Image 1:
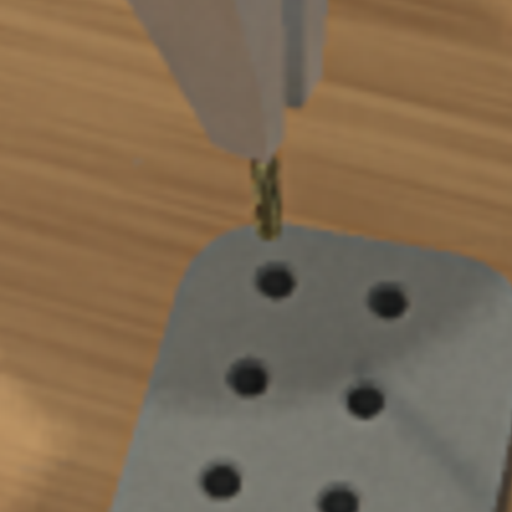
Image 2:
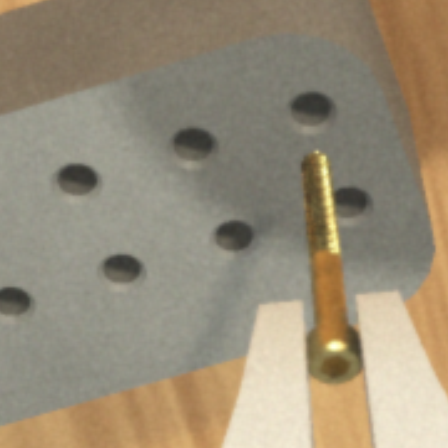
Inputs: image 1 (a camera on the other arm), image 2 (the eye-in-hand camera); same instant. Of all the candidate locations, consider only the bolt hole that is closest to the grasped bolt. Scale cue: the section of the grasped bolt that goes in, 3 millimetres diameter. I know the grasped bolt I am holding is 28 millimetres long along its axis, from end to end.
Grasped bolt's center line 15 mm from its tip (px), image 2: (325, 264)
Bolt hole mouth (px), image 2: (311, 113)
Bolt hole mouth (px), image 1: (277, 280)
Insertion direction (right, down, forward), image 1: [-0.02, 0.60, 0.80]
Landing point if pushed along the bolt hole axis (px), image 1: (271, 278)

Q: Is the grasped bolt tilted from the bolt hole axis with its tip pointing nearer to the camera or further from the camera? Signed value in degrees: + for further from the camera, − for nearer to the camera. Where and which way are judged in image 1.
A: +1

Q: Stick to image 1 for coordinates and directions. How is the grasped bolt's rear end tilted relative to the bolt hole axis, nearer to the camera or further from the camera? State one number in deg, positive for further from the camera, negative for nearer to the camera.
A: -1
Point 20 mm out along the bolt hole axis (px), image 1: (270, 178)
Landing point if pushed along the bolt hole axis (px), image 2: (310, 108)
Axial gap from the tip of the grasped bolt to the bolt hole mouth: 10 mm

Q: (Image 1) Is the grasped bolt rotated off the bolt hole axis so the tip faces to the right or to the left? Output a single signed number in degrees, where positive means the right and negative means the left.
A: 0
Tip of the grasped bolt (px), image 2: (316, 163)
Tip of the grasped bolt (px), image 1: (268, 231)
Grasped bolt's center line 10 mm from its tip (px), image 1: (265, 179)
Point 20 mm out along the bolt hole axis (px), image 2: (323, 236)
